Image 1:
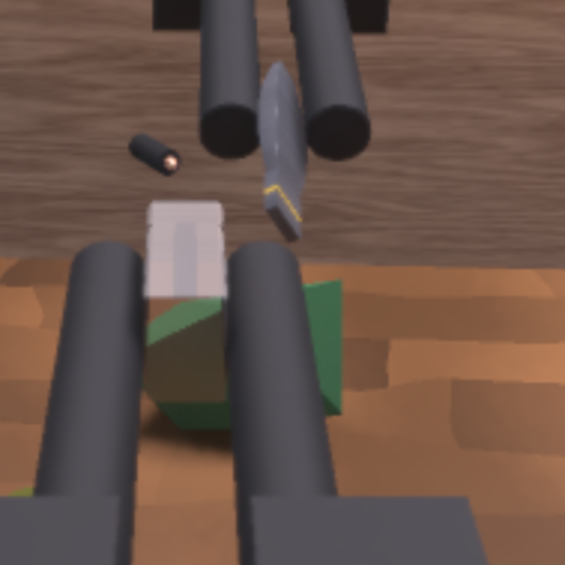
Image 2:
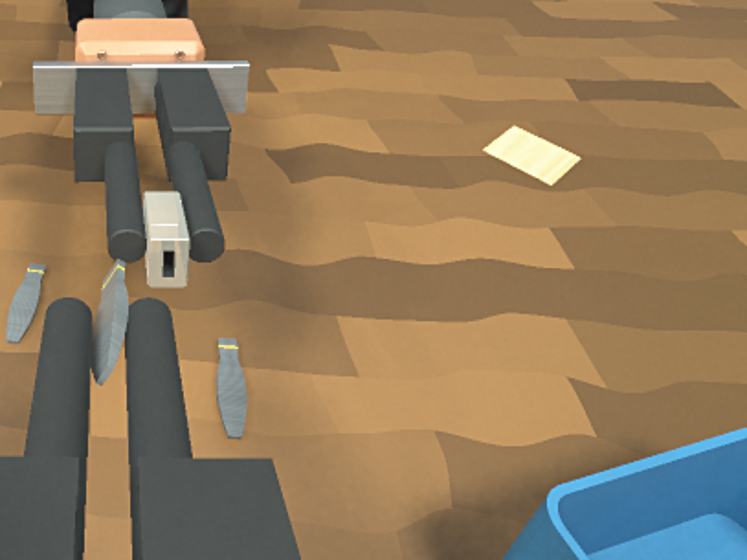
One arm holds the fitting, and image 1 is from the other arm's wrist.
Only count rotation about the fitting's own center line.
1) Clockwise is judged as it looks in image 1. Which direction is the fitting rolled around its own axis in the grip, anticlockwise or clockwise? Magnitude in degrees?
anticlockwise, 30.8 deg
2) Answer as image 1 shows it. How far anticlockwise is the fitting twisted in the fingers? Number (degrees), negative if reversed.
30.8
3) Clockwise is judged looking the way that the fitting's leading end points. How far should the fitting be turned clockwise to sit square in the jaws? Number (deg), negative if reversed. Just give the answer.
-30.8
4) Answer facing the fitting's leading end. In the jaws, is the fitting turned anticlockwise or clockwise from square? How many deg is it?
anticlockwise, 30.8 deg
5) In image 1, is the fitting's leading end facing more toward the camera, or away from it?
toward
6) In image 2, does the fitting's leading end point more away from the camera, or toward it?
away
